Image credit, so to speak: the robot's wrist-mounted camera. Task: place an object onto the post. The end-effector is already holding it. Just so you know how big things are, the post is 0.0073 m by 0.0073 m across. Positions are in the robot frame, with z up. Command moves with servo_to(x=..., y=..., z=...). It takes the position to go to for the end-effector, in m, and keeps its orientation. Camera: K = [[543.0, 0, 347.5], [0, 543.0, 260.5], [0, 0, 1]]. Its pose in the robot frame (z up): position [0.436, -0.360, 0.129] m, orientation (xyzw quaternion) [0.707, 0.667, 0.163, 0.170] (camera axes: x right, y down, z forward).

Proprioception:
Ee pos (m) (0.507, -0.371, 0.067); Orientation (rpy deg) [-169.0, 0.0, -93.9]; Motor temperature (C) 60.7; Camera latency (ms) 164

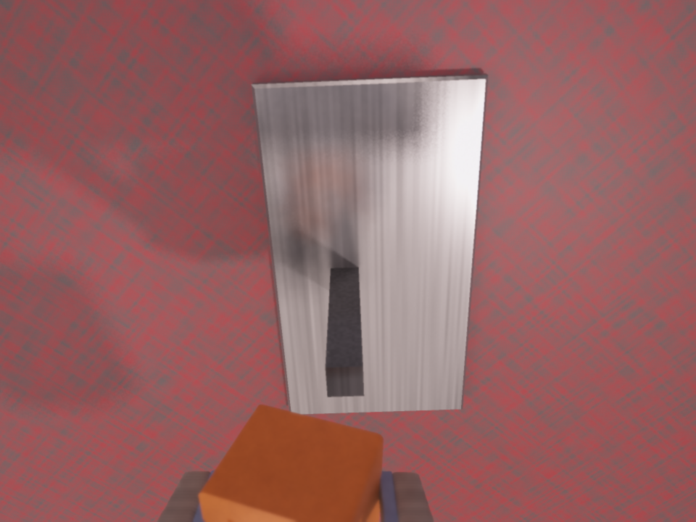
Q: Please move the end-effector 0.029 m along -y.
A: servo_to(x=0.507, y=-0.400, z=0.067)
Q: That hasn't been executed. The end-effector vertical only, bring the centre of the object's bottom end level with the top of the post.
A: servo_to(x=0.507, y=-0.371, z=0.048)
